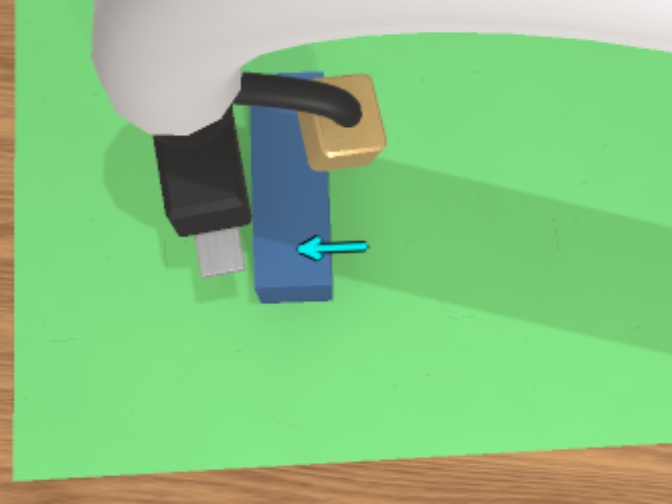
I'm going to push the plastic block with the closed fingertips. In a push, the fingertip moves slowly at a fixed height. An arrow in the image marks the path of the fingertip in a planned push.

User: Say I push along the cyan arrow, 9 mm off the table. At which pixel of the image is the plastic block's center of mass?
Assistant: (291, 189)

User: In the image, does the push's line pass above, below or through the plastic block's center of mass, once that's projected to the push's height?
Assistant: Below it

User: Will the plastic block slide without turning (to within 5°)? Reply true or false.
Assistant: false
